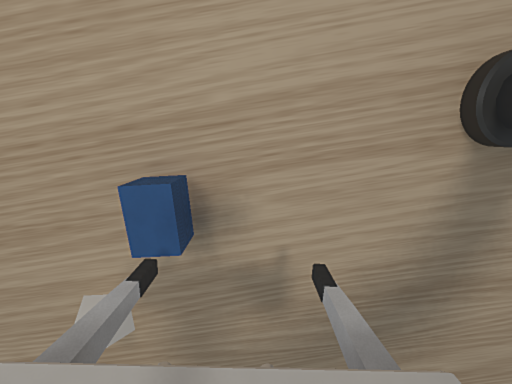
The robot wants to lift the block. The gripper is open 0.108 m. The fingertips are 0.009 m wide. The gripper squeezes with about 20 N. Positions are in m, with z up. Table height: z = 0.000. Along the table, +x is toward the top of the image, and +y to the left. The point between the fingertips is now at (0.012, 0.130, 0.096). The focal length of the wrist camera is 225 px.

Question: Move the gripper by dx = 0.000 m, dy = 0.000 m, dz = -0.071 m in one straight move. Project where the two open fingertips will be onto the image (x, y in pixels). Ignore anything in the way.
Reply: (187, 226) and (294, 230)

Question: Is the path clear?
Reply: No.
